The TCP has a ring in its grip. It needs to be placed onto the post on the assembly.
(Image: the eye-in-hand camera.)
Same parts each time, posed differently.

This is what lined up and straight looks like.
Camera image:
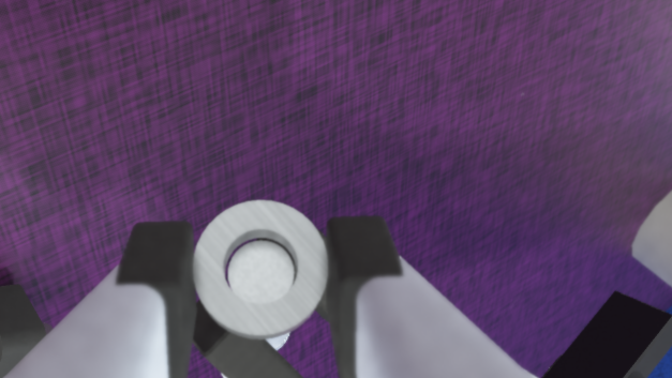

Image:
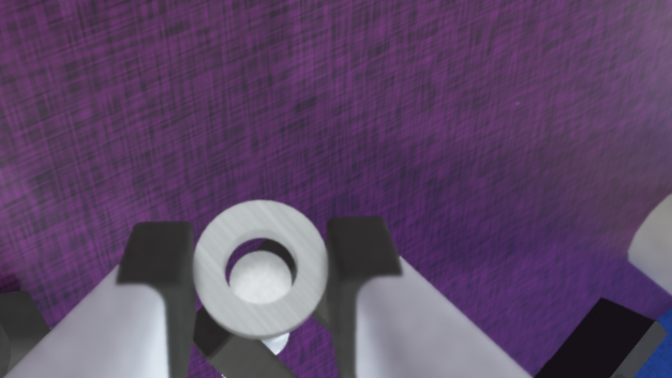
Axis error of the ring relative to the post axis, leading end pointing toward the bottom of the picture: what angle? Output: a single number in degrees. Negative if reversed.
0
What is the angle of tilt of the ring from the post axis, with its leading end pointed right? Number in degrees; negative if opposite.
0
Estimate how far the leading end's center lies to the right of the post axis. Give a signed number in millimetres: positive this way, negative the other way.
0.2
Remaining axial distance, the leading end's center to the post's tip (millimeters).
Can't tell exactly when looking along the axis: roughly 0 to 13 mm. A look from the side would settle it.

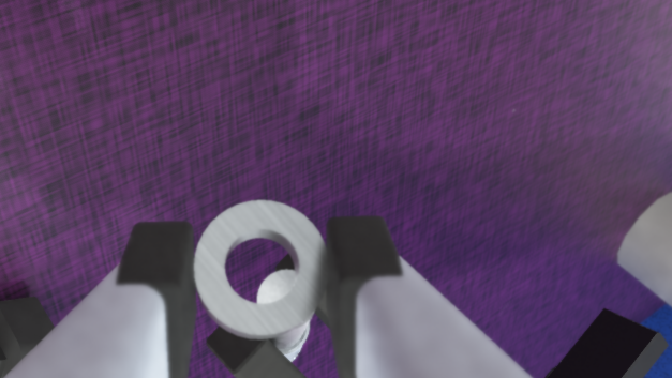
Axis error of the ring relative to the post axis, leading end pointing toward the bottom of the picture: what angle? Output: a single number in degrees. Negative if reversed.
0
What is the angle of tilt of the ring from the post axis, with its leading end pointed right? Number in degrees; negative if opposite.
-3
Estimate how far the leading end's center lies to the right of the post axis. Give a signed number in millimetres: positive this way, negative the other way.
-5.2
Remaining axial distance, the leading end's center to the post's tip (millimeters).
Can't tell exactly when looking along the axis: roughly 2 to 19 mm. A look from the side would settle it.

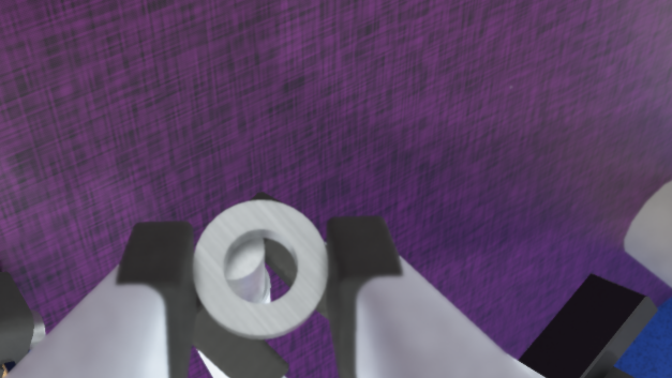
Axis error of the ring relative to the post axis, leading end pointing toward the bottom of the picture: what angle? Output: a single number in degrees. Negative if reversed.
0
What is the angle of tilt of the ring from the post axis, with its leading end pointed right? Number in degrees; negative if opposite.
0
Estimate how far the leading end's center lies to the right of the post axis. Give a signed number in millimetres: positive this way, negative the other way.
5.1
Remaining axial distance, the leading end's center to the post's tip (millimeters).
Can't tell exactly when looking along the axis: roughly 0 to 5 mm. A look from the side would settle it.

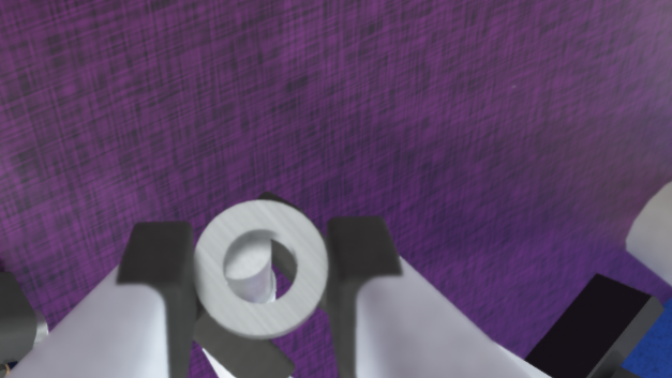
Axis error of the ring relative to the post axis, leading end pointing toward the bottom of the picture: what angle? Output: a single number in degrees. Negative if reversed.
0
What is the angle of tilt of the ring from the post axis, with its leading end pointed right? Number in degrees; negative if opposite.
1
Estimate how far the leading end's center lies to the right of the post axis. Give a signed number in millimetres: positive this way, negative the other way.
3.9
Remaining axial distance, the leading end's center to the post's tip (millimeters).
Can't tell exactly when looking along the axis: roughly 0 to 4 mm. A look from the side would settle it.

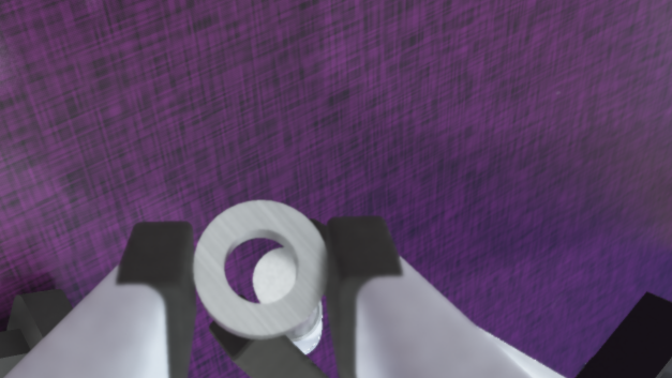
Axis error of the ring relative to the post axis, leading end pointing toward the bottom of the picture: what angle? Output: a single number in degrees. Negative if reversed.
0
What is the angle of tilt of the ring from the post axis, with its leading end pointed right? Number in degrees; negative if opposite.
-5
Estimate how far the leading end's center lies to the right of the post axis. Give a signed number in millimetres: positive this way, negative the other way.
-4.0
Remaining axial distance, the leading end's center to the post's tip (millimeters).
Can't tell exactly when looking along the axis: roughly 0 to 7 mm. A look from the side would settle it.
